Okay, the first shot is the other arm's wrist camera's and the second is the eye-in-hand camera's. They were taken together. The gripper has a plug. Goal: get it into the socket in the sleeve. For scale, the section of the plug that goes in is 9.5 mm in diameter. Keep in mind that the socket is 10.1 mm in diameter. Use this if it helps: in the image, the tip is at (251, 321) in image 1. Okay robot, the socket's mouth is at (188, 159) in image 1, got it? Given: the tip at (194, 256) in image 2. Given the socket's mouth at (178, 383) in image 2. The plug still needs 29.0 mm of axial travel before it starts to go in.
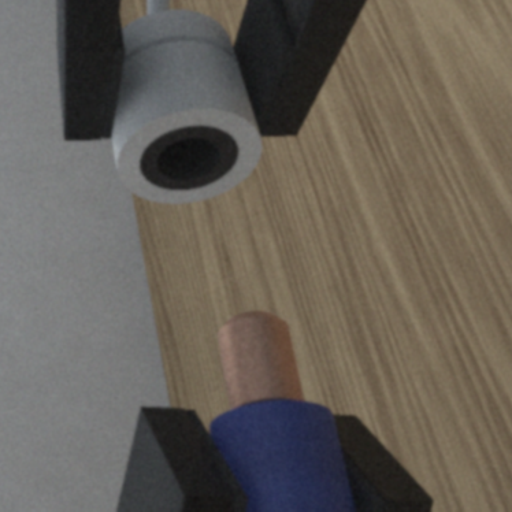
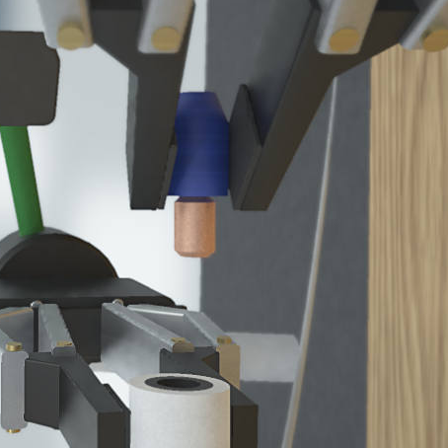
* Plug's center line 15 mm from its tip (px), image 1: (271, 429)
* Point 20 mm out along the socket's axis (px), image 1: (213, 265)
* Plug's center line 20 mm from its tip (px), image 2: (194, 170)
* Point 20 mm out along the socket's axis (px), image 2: (178, 295)
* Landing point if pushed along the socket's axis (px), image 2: (194, 383)
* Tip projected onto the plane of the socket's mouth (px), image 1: (210, 161)
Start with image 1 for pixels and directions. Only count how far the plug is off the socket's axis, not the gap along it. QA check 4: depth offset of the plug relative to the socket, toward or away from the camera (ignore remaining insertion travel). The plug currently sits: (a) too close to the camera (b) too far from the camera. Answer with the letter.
b
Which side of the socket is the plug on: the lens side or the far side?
the far side
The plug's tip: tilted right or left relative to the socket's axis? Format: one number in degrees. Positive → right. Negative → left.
3
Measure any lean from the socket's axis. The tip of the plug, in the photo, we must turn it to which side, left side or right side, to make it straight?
left
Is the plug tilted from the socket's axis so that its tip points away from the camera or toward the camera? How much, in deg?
4 degrees toward
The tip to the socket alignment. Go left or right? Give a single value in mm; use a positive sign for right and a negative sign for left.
-3.2
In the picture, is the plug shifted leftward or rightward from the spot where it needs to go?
It's shifted rightward.
